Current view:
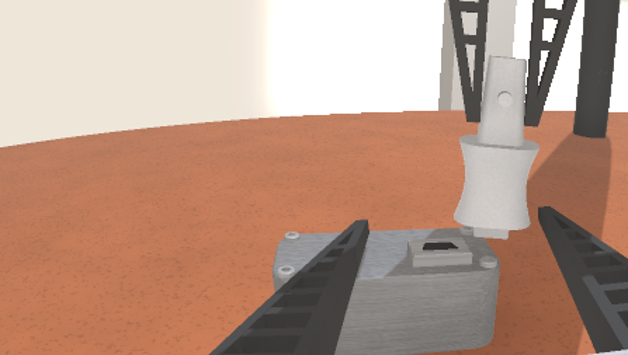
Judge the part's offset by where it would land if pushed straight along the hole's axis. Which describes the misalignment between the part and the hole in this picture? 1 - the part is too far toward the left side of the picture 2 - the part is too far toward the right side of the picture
2

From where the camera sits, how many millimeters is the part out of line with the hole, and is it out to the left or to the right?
18.1 mm, to the right

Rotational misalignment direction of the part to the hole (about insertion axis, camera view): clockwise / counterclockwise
clockwise

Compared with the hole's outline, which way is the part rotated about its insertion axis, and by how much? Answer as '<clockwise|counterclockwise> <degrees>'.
clockwise 16

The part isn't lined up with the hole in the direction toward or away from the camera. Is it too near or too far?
Too far

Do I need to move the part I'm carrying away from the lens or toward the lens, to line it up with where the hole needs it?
I need to move it toward the lens.

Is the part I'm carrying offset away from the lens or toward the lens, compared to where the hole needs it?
It's offset away from the lens.
